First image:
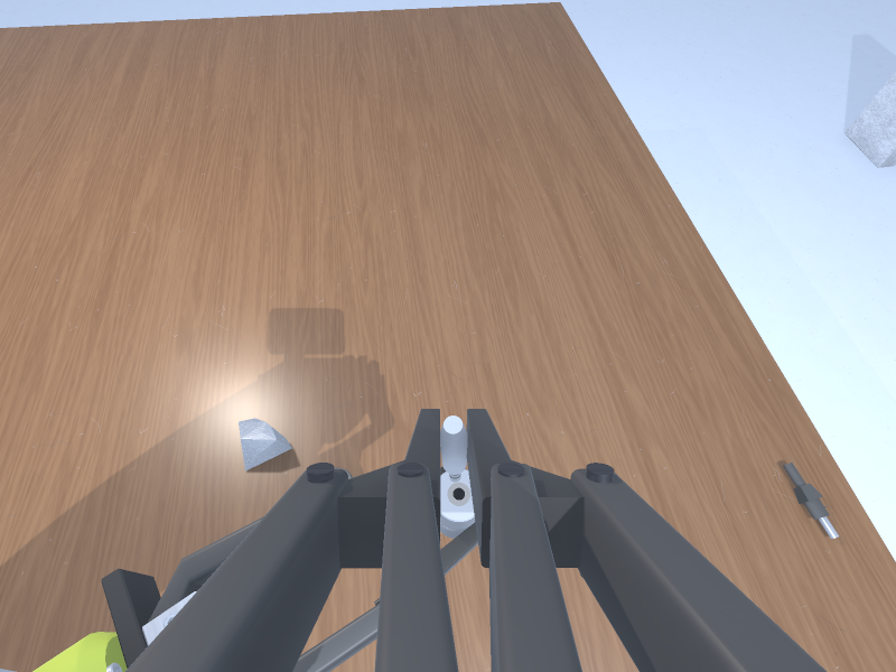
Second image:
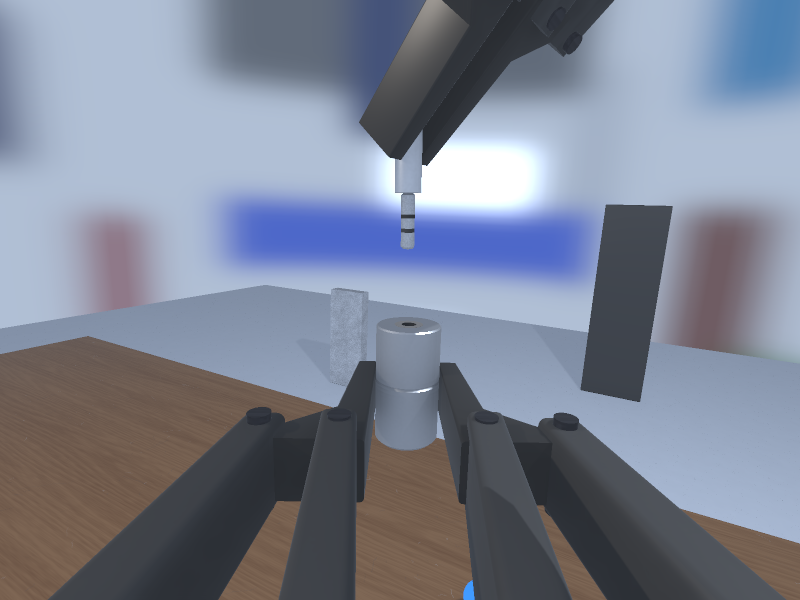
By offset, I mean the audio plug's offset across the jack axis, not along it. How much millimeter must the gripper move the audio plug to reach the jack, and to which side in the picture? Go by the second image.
0.9 mm to the right
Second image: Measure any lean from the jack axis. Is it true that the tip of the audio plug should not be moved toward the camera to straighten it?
No
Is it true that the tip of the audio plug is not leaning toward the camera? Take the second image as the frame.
Yes
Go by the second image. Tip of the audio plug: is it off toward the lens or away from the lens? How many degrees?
Away from the lens, 2°
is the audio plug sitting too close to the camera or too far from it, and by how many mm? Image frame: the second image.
too close to the camera, 1.5 mm
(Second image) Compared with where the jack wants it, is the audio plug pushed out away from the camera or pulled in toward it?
Pulled in
